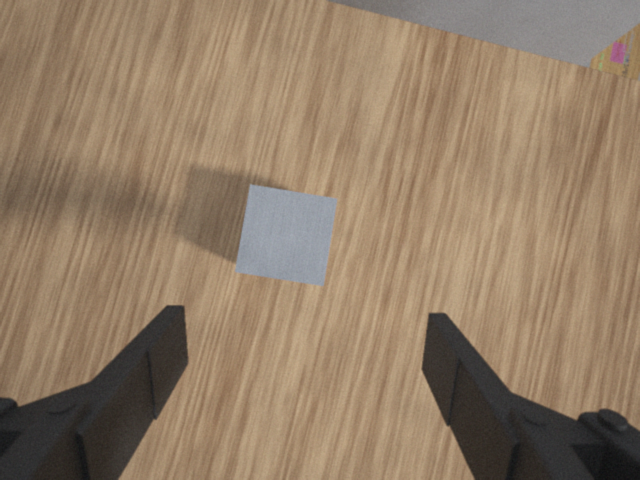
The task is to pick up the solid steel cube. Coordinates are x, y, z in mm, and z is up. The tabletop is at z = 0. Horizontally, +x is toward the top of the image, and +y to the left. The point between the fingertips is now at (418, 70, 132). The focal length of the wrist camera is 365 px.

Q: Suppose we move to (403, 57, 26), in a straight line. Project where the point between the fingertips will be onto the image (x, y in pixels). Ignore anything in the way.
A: (331, 326)

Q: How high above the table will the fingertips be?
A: 26 mm

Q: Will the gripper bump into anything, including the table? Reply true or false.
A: false
